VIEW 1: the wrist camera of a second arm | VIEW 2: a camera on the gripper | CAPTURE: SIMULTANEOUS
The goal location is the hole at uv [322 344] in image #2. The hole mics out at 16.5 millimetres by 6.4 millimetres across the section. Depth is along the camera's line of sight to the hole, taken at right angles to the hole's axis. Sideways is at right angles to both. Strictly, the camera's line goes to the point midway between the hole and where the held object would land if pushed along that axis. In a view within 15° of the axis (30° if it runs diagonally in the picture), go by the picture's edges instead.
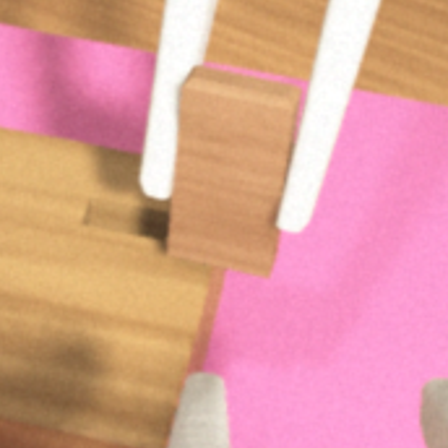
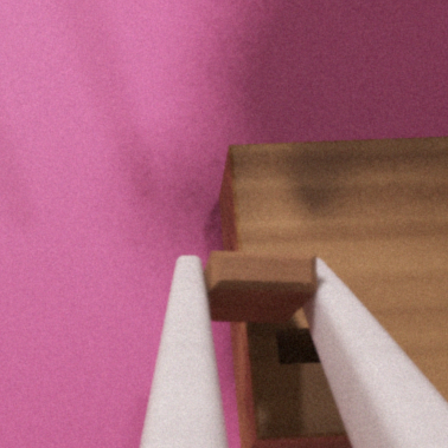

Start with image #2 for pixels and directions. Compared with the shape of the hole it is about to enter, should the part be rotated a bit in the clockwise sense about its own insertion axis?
No
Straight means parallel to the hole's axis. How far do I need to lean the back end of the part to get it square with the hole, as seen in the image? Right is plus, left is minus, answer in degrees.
-4°
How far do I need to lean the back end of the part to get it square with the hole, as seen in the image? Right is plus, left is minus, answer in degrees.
-4°
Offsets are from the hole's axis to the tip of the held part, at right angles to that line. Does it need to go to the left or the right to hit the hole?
right
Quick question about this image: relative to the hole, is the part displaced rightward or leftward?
It's displaced leftward.
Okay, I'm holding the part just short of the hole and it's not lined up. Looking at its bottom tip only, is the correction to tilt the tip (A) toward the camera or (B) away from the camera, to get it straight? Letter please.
A
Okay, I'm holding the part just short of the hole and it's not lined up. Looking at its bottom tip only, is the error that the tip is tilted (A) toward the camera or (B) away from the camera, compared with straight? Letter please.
B
